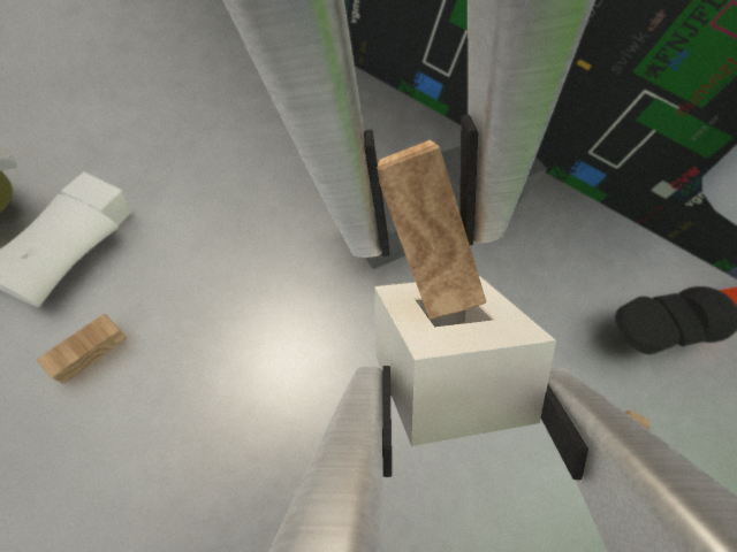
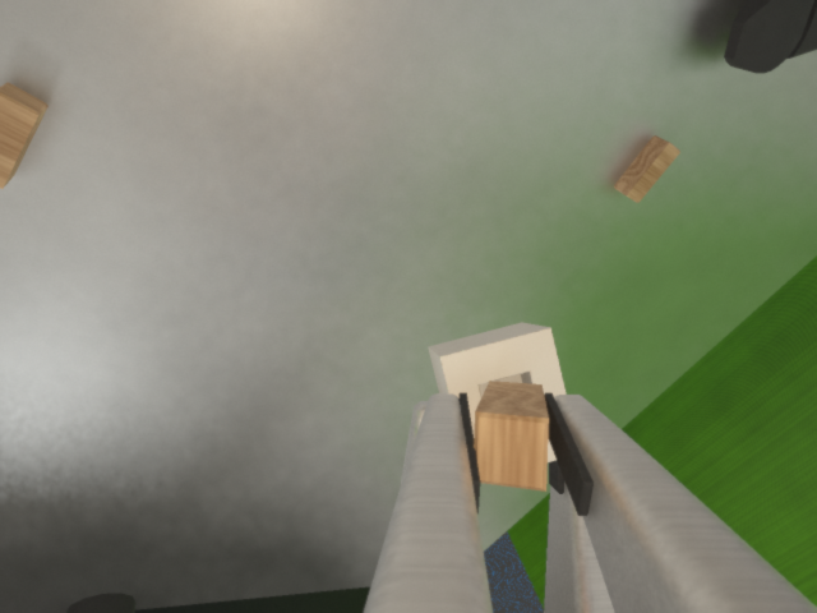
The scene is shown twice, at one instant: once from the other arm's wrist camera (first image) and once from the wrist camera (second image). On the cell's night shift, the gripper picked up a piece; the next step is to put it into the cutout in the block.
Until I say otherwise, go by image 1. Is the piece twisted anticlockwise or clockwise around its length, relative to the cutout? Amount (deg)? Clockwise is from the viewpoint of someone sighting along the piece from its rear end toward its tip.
Clockwise, 15.4°

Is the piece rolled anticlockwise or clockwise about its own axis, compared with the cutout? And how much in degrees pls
Clockwise, 15.4°

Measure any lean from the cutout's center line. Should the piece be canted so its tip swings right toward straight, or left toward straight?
Left

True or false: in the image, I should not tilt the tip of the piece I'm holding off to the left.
False
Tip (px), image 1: [454, 300]
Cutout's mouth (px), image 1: [452, 308]
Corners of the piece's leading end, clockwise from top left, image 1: [429, 297], [474, 283], [483, 304], [433, 319]
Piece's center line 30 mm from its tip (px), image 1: [406, 158]
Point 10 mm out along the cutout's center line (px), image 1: [456, 263]
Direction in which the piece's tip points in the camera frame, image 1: [0.36, 0.87, 0.34]
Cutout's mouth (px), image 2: [510, 404]
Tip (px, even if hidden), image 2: [514, 407]
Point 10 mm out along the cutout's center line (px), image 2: [526, 416]
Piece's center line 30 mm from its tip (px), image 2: [510, 449]
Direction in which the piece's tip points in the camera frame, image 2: [0.25, 0.00, 0.97]
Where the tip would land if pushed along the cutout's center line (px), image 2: [511, 405]
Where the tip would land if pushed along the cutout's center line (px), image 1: [454, 309]

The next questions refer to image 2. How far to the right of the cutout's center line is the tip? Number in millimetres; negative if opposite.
0

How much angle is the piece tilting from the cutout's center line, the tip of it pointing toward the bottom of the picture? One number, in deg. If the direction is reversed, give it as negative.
1.2
